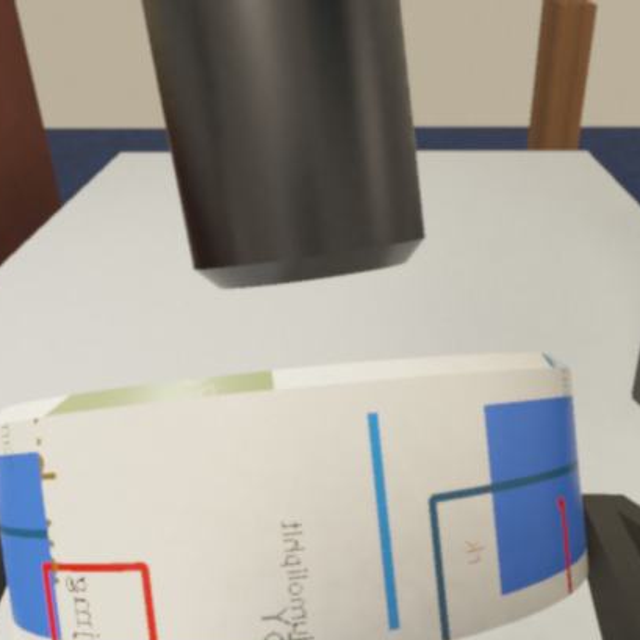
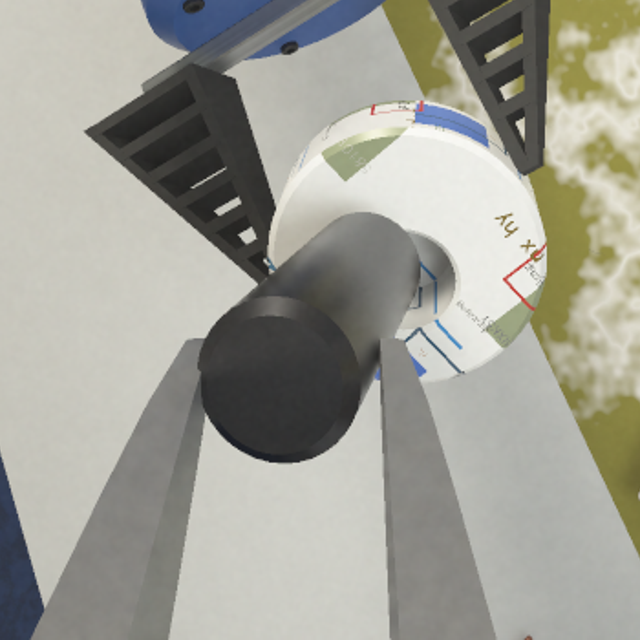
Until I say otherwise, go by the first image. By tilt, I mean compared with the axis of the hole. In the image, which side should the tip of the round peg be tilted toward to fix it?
Left
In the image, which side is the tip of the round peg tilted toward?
Right
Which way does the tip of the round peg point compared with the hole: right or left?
Right
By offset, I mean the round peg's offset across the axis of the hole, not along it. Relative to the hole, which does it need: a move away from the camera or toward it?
away
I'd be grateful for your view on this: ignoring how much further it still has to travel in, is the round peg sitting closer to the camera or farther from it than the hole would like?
closer
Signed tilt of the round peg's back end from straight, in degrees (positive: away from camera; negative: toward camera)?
-13.5°
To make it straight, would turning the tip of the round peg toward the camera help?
Yes
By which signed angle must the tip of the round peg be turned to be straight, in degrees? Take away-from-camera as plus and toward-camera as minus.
-13.5°
